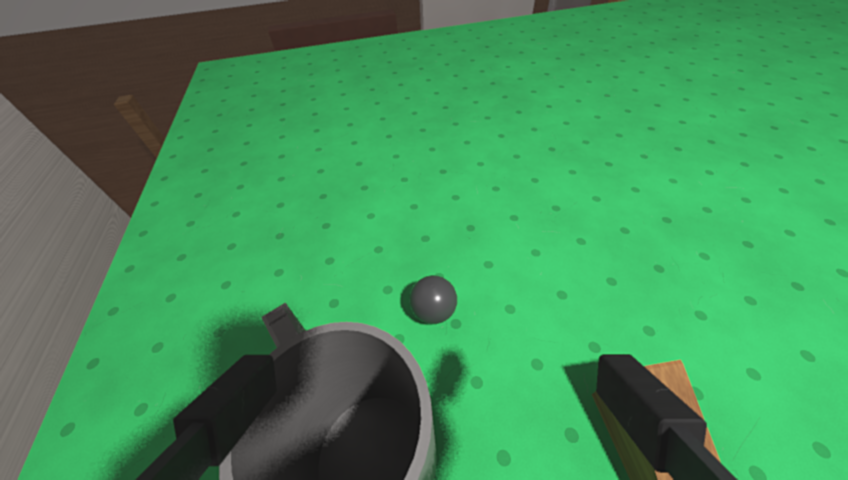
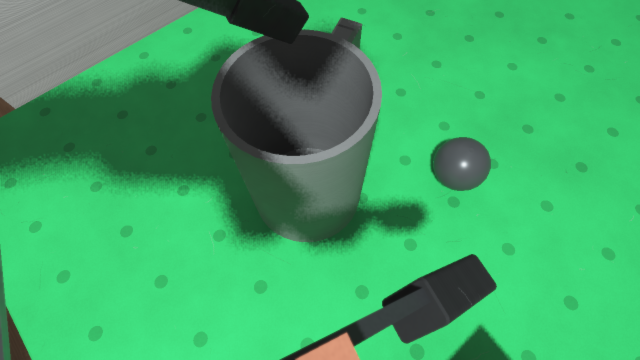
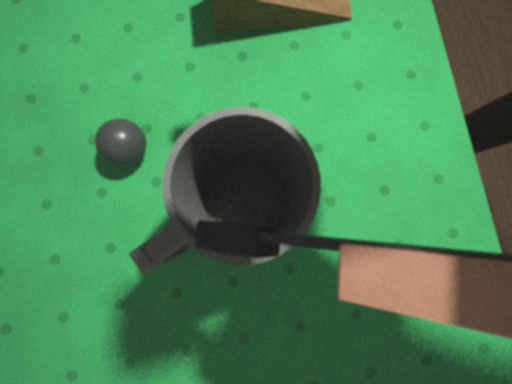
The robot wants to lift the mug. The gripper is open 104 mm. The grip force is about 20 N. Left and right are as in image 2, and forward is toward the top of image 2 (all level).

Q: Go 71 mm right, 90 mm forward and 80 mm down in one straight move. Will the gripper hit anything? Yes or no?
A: Yes
